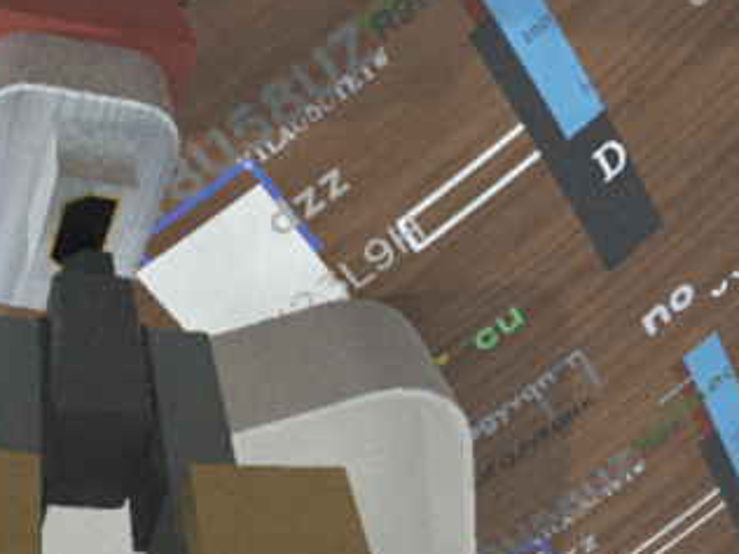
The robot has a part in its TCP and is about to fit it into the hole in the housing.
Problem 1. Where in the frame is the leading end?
(80, 288)
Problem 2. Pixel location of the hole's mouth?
(82, 234)
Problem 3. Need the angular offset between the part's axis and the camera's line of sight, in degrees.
37
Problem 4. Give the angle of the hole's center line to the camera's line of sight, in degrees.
37
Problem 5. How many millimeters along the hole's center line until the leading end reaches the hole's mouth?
8.2 mm
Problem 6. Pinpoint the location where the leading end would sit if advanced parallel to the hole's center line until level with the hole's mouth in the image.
(78, 254)
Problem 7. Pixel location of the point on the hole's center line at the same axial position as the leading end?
(84, 268)
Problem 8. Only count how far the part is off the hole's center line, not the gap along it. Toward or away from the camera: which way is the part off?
Away from the camera
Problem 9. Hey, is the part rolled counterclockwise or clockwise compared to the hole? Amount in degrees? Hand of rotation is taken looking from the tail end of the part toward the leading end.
5 degrees counterclockwise
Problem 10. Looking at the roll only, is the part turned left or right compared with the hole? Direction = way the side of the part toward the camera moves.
left
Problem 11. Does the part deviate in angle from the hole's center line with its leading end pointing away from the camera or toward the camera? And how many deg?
3 degrees away
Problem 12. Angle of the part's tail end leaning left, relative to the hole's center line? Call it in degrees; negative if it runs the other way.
-1
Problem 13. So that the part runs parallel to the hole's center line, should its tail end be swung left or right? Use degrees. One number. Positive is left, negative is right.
1
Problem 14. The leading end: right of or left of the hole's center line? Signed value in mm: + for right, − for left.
-0.7
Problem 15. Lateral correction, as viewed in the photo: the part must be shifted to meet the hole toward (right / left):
Right
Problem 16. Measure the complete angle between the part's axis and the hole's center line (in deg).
3
